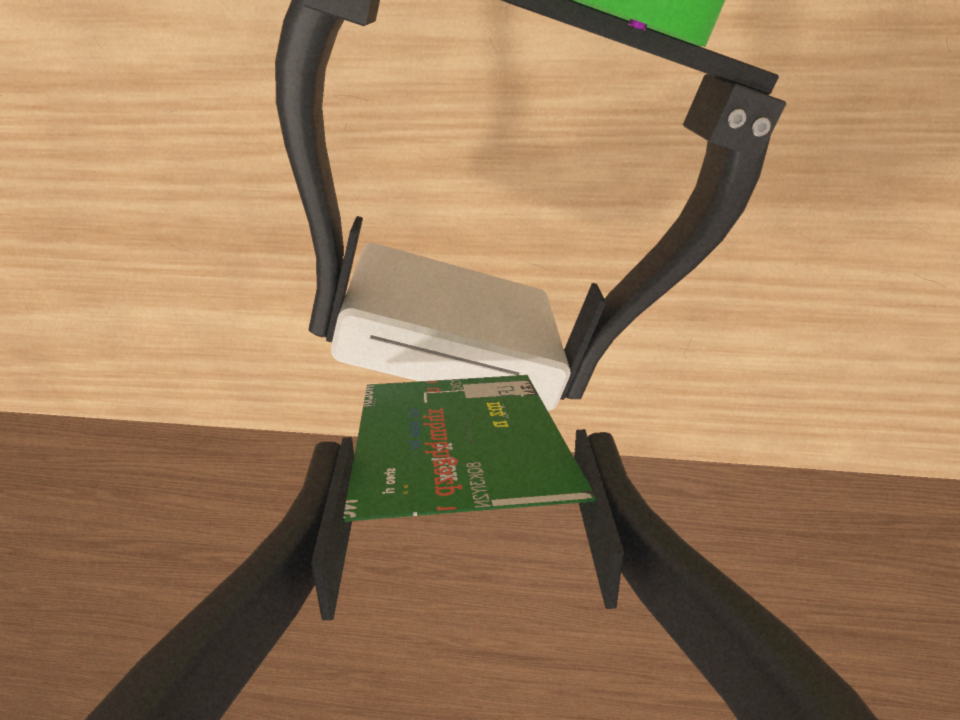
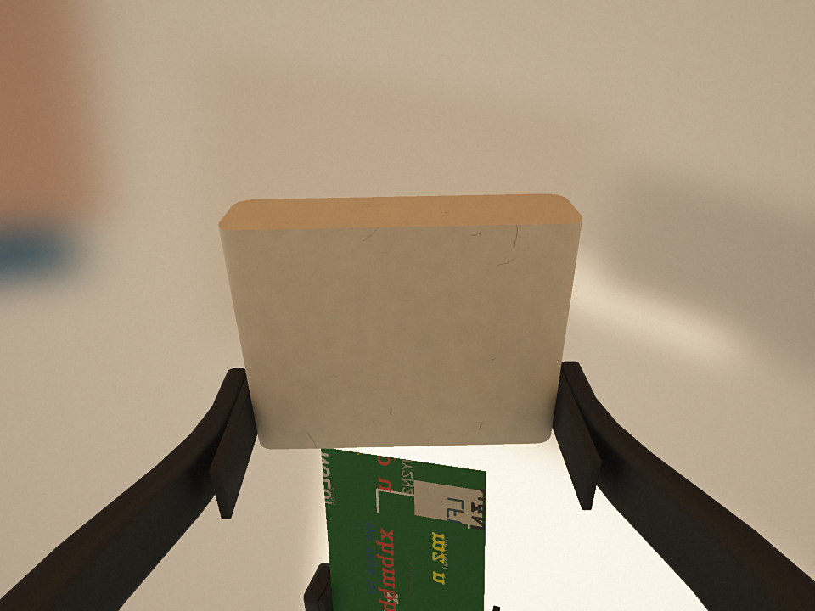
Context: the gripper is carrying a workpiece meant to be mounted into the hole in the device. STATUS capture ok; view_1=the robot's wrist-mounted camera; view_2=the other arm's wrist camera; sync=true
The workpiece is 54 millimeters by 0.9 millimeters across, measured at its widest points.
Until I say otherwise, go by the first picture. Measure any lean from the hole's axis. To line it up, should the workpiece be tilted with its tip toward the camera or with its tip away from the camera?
Tilt it 13° with its tip toward the camera.
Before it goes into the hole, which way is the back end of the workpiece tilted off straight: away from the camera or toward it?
The back end is tilted 13° toward the camera.
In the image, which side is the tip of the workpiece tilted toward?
Left
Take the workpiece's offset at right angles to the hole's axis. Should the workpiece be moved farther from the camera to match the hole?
No
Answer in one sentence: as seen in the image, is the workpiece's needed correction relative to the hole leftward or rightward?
Its needed correction is leftward.
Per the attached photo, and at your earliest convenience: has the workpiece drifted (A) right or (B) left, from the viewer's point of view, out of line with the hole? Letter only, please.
A
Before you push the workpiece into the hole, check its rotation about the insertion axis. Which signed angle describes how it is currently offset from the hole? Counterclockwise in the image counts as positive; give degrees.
+18°
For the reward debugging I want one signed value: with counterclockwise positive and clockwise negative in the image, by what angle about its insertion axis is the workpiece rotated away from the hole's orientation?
18°
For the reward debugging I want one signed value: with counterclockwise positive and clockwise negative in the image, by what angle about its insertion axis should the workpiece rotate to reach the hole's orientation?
-18°
